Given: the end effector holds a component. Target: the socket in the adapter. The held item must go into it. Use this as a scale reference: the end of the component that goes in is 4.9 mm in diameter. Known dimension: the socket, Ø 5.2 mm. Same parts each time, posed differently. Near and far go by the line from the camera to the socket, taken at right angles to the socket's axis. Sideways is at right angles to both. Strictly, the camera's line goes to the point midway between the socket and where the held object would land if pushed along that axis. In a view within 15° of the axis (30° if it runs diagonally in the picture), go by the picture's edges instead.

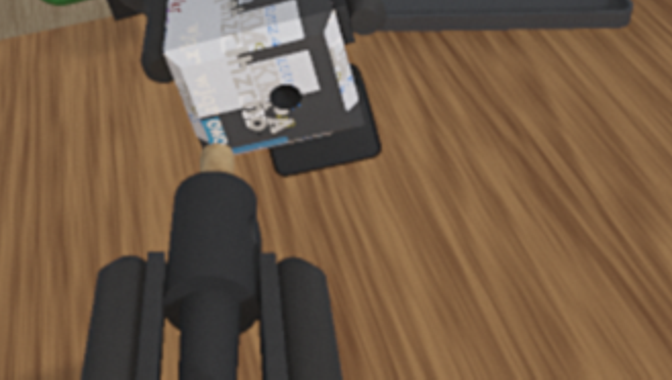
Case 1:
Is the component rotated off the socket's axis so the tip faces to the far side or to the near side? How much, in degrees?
2 deg to the near side
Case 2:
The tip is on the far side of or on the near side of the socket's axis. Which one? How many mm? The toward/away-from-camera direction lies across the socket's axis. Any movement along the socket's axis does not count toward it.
3.3 mm to the far side
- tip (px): (217, 155)
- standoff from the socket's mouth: 8.1 mm

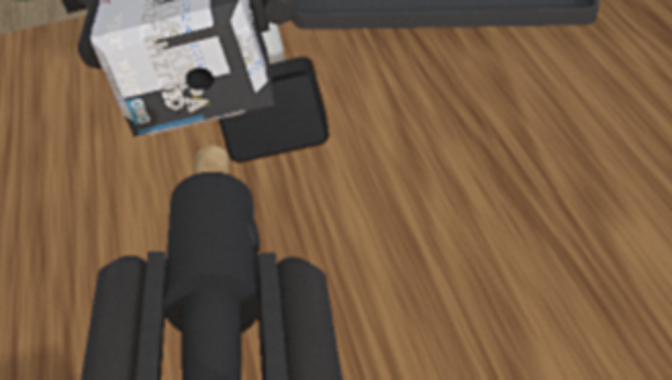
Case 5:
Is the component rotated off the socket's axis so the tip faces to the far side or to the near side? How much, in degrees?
0 deg
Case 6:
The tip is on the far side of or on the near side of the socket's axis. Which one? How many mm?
0.9 mm to the near side
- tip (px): (211, 157)
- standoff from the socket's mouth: 19.7 mm

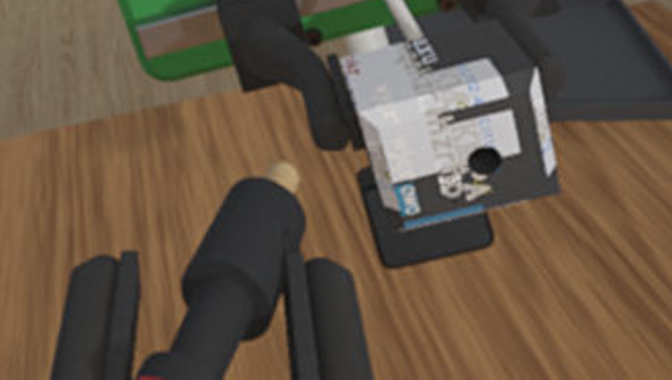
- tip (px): (283, 175)
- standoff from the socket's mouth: 2.9 mm

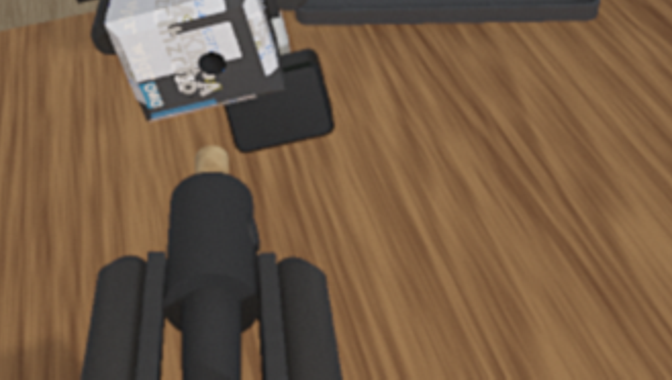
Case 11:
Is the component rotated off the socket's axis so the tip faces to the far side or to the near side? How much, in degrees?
0 deg
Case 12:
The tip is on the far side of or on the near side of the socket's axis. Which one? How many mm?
0.0 mm
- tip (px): (211, 157)
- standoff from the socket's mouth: 22.9 mm

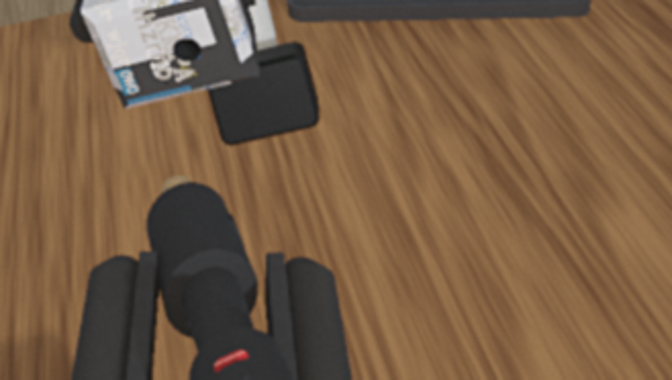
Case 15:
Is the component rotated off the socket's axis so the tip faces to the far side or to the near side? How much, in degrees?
17 deg to the far side
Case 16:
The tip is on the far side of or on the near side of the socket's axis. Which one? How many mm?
6.7 mm to the far side
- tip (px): (176, 190)
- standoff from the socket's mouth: 26.0 mm

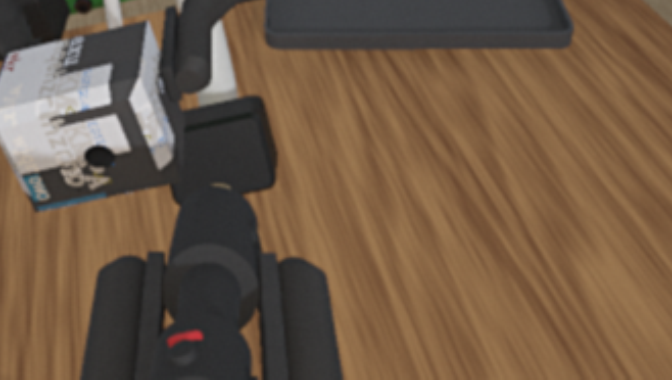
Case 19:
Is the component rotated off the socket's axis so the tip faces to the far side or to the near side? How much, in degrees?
21 deg to the far side
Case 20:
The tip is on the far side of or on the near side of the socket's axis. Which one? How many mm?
3.1 mm to the near side
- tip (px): (219, 198)
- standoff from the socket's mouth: 9.8 mm

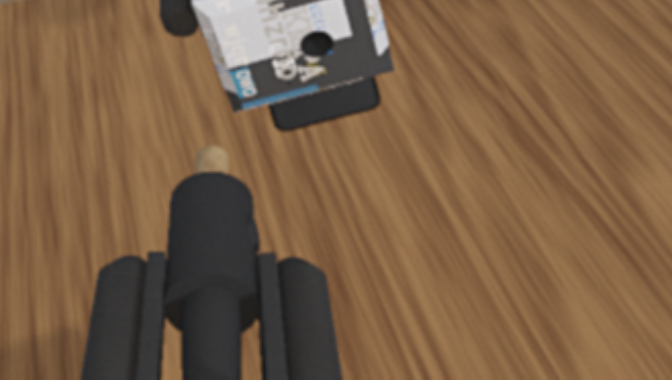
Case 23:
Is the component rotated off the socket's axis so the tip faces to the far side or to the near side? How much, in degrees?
3 deg to the far side
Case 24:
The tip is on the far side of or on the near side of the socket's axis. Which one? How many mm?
10.4 mm to the far side
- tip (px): (211, 157)
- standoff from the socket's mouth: 9.0 mm

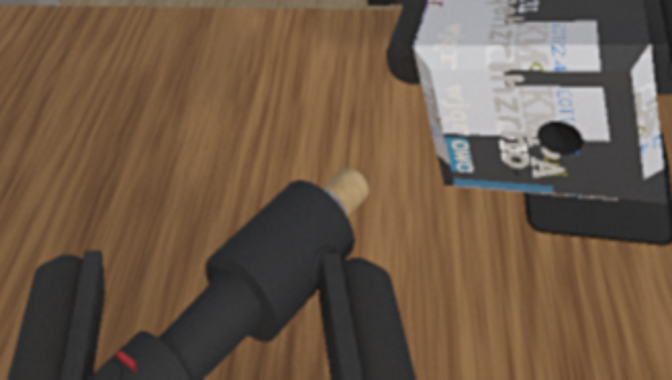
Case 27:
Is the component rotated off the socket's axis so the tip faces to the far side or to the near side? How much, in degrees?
1 deg to the near side
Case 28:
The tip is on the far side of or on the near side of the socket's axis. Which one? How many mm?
15.0 mm to the far side
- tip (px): (354, 182)
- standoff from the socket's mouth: 2.9 mm
